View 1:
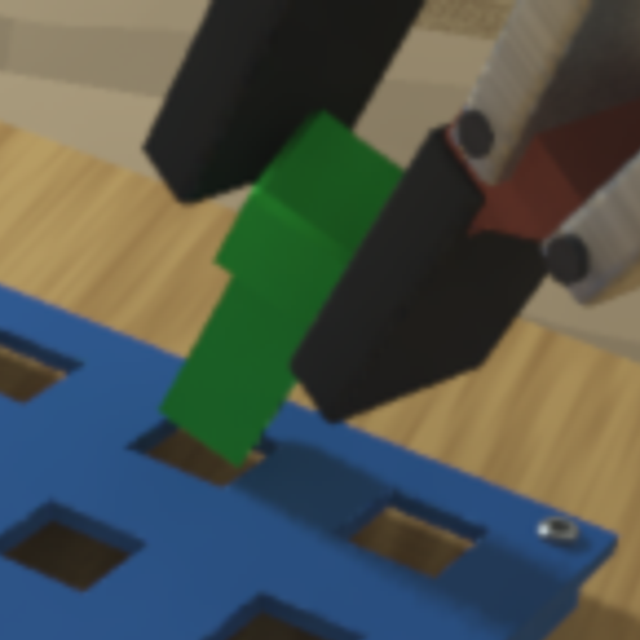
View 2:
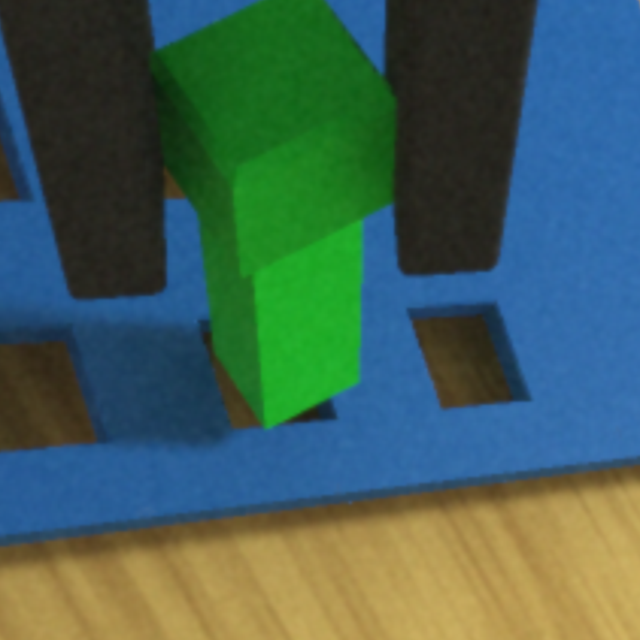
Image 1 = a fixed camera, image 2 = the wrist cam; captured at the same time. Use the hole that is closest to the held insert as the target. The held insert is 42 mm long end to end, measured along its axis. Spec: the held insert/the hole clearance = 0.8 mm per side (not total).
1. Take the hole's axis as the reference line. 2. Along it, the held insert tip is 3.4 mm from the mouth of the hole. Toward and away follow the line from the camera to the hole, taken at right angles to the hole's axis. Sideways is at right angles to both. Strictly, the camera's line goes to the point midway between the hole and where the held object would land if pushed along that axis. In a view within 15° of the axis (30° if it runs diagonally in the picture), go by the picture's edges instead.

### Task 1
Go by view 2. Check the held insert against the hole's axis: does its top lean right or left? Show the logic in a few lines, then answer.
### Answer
Tip at (286, 371)
30 mm back along its center line: (276, 173)
If it were straight, that would be at (423, 201)
The difference has a component of 133.3 px left
At about 10.93 px/mm, that's 133.3 / 10.93 = 12.2 mm
Its top leans asin(12.2 / 30) = 24° that way, so its tip points right
Final answer: Left
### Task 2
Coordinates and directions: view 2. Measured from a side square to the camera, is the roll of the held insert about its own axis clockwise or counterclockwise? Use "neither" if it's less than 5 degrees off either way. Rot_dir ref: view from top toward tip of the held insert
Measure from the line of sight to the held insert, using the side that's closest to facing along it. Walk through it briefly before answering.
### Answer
Across its tip, its midline runs from (246, 391) to (326, 351)
Square to the camera, that would run from (240, 374) to (332, 368)
So it's rolled about 27° counterclockwise
Final answer: Counterclockwise
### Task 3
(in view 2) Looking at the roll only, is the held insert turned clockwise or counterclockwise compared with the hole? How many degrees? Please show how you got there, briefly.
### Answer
Across its tip, its midline runs from (246, 391) to (326, 351)
Matched to the hole, that would run from (243, 386) to (329, 356)
So it's rolled about 9° counterclockwise
Final answer: Counterclockwise, 9 degrees
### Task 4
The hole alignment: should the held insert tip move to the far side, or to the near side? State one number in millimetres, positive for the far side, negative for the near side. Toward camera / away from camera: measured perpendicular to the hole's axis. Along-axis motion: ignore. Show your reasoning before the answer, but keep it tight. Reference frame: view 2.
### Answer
View 2: tip at (286, 371), hole at (267, 369)
View 1: tip at (218, 412), hole at (205, 444)
Let g be the gap along the axis, d the offset away from view 2's camera, and s the offset to the right in view 2
s ≈ 1.8 mm
In view 2 it looks 1.1 mm out along the axis: 0.66 g + 0.75 d - 0.01 s = 1.1
In view 1 it looks 4.0 mm out along the axis: 0.86 g - 0.07 d + 0.5 s = 4.0
Solving: g = 3.5 mm, d = -1.6 mm
Final answer: 1.6
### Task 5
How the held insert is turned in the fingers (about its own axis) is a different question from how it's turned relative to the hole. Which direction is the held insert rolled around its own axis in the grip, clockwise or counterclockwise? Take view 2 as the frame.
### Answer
Counterclockwise
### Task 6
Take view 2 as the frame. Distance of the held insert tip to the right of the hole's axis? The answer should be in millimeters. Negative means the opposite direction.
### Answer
1.8
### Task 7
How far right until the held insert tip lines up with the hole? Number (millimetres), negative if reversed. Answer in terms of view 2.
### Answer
-1.8
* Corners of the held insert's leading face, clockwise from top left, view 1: (202, 361), (272, 410), (234, 463), (163, 414)
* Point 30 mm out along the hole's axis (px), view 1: (229, 212)
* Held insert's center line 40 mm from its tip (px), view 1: (343, 200)
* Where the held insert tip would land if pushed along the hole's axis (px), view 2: (273, 387)
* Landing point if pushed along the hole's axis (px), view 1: (215, 437)
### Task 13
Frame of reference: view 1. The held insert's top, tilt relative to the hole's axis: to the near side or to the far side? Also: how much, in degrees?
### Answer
Near side, 23 degrees
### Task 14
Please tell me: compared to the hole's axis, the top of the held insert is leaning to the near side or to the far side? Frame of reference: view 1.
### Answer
Near side
